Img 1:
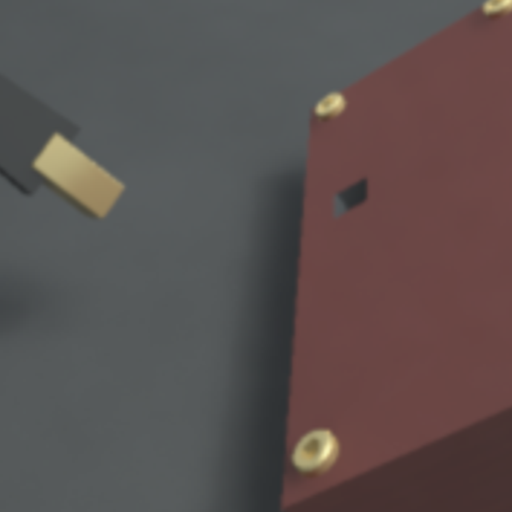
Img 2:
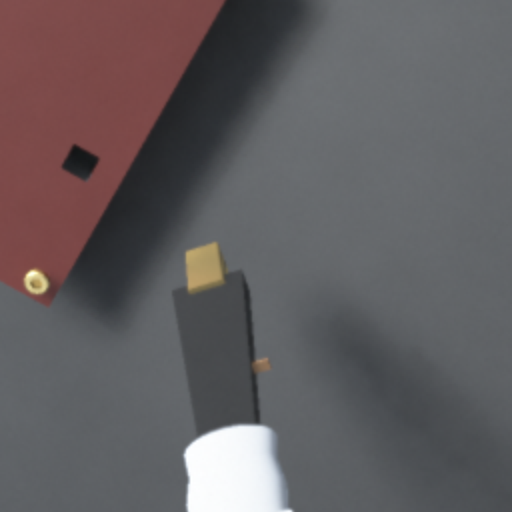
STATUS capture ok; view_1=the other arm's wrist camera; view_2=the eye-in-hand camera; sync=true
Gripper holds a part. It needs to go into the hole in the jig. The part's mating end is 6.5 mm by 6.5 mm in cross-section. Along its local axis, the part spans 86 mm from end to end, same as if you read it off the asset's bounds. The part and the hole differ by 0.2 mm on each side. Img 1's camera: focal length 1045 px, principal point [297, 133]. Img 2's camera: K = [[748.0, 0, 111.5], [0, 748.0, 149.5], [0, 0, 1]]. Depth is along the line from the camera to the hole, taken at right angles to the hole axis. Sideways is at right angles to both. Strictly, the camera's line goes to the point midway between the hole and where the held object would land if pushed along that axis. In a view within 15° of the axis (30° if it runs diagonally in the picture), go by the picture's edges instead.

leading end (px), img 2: [206, 260]
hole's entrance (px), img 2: [80, 163]
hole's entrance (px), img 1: [350, 197]
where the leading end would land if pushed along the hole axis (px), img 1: [204, 301]
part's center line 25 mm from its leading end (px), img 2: [216, 335]
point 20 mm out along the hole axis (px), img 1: [278, 113]

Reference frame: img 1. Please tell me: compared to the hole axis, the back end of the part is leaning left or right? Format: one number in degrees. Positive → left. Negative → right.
7

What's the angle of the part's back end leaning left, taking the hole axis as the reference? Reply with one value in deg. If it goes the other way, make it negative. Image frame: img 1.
7
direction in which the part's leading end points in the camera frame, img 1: [0.68, 0.61, 0.42]
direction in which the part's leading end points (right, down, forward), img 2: [0.06, -0.34, 0.94]

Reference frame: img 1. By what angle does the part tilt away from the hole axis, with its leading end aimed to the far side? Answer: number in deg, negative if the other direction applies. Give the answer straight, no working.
0
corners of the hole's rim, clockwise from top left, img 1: [334, 195], [367, 176], [367, 200], [333, 219]

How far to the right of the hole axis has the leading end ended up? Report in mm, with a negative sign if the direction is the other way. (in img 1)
-30.0

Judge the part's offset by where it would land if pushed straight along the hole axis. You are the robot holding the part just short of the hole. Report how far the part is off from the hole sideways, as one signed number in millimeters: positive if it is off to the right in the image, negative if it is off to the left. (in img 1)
-30.0 mm
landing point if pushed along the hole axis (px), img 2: [213, 206]
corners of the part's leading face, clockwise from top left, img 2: [184, 251], [217, 240], [228, 269], [196, 279]
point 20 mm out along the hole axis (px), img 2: [58, 198]
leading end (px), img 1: [106, 202]

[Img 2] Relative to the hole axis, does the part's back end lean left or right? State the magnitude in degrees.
right, 7 degrees

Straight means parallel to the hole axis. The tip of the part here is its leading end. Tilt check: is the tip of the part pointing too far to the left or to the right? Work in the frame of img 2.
left
